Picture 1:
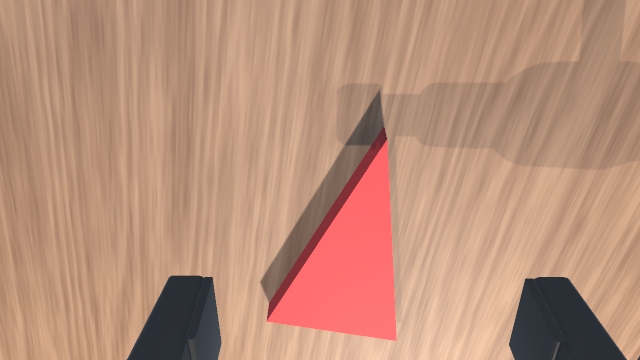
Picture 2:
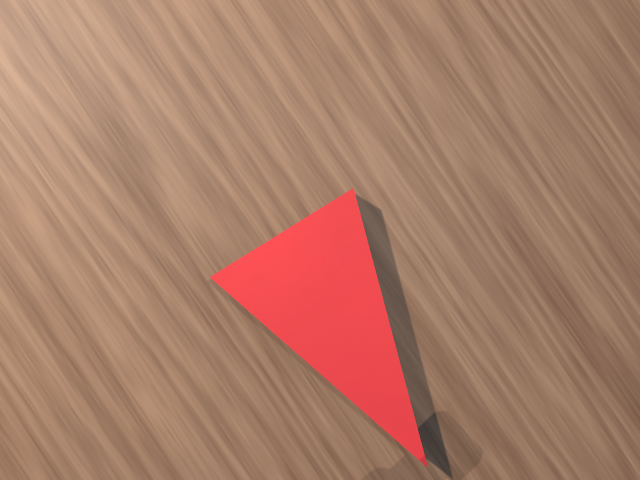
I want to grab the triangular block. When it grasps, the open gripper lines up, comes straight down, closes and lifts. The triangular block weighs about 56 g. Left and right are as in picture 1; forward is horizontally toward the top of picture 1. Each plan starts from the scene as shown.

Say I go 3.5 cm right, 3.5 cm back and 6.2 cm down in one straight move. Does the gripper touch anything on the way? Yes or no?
No

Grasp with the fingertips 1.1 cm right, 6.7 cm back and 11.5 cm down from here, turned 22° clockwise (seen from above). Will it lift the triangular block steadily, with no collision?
Yes.

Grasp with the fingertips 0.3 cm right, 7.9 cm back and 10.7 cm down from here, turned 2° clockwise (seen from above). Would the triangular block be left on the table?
Yes.

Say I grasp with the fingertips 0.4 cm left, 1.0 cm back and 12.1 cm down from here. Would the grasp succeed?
Yes

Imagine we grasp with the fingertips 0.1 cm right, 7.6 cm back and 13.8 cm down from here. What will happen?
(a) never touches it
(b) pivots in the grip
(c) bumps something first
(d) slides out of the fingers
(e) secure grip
c

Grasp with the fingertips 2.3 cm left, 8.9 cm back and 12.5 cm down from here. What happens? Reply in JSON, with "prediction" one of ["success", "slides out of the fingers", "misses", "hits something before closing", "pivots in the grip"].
{"prediction": "hits something before closing"}

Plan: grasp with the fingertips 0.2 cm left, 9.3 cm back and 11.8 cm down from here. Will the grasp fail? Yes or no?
No

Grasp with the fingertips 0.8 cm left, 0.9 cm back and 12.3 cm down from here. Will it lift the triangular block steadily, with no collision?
Yes

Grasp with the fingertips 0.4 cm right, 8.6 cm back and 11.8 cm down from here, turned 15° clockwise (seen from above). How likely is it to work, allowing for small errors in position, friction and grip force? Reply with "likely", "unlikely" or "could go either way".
likely

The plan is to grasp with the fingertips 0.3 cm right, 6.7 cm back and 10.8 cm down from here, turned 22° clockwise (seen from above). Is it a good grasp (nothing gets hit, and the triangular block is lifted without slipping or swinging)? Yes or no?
No

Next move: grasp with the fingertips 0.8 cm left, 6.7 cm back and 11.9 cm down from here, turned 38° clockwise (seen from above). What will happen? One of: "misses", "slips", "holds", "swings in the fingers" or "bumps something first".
bumps something first

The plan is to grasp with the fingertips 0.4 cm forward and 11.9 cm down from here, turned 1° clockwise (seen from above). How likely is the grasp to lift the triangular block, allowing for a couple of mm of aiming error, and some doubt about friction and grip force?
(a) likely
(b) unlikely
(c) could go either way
c

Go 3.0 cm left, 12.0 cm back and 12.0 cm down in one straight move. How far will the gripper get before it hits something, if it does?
About 16.1 cm

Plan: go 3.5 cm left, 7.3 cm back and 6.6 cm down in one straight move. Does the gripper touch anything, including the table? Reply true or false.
false
